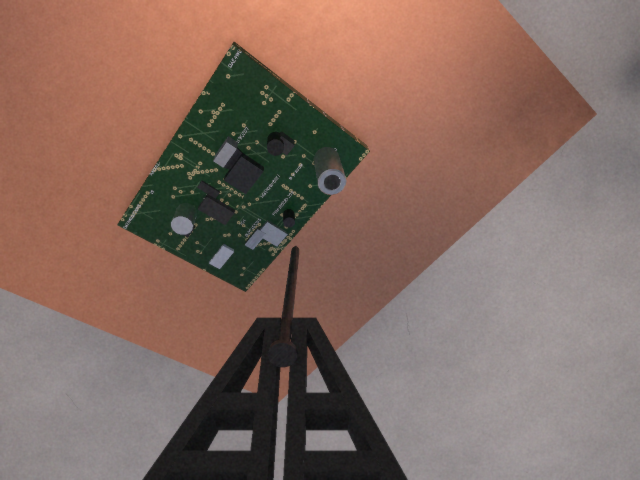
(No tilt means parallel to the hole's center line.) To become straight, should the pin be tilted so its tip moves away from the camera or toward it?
It should be tilted so its tip moves toward the camera.
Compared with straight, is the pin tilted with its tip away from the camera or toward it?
It's tilted with its tip away from the camera.
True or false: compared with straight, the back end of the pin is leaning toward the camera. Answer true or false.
true
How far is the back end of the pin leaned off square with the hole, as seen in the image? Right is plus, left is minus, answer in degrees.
-2.8°
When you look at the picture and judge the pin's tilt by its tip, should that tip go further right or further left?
The tip should go further left.
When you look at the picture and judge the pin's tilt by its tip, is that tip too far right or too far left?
The tip is too far right.
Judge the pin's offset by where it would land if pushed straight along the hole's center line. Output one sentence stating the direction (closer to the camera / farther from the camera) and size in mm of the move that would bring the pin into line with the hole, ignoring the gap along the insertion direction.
Move it 8.1 mm closer to the camera.
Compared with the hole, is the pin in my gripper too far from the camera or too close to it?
It's too far from the camera.
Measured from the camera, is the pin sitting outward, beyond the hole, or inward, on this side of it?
Outward
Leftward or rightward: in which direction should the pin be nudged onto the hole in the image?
Rightward
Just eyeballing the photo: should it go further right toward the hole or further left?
It should go further right.
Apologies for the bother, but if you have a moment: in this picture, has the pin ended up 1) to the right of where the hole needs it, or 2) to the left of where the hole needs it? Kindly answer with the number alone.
2
